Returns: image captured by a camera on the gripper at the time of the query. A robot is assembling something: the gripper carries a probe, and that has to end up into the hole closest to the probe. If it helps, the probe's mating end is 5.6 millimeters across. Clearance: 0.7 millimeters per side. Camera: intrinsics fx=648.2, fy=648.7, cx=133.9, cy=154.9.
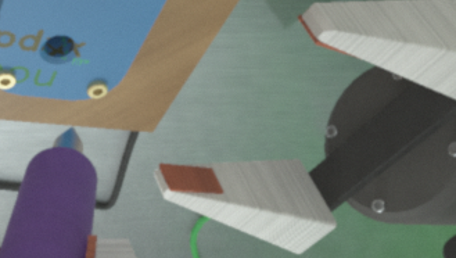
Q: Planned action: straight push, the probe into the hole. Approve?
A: No. Swing the probe's back end 9° to the right and 30° further from the camera, pivoting on its tip. Move the probe 0.9 mm to the right and 3.0 mm further from the camera. Then push it straight in.
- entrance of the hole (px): (59,49)
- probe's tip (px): (72,128)
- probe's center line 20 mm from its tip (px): (61,176)
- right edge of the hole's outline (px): (75,47)
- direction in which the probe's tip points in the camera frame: [0.00, -0.44, 0.90]
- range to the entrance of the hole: 14.6 cm
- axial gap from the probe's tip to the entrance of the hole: 24.3 mm
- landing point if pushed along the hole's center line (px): (54,41)
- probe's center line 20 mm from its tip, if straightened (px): (90,215)
